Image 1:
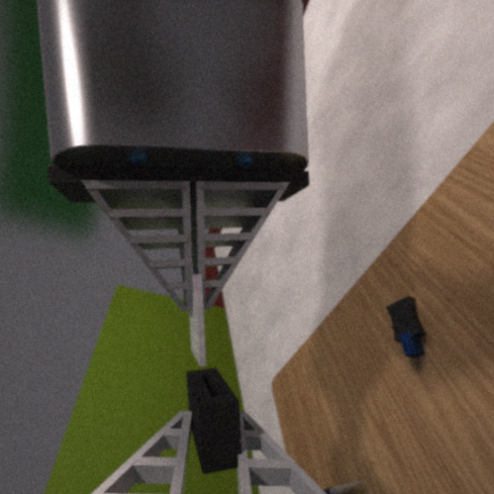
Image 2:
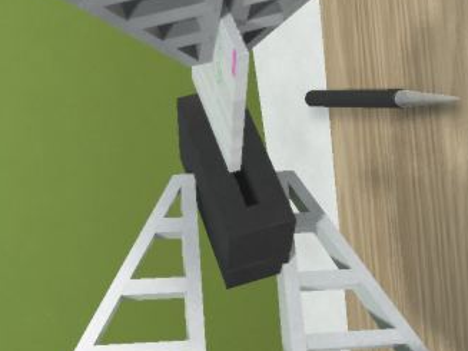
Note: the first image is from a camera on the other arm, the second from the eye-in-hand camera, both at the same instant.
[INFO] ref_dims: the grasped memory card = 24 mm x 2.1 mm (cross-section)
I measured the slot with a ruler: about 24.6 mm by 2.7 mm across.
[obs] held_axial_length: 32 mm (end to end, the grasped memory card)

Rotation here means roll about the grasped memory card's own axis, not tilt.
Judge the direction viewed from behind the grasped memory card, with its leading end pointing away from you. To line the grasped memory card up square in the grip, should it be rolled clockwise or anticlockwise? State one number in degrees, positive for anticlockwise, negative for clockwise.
0
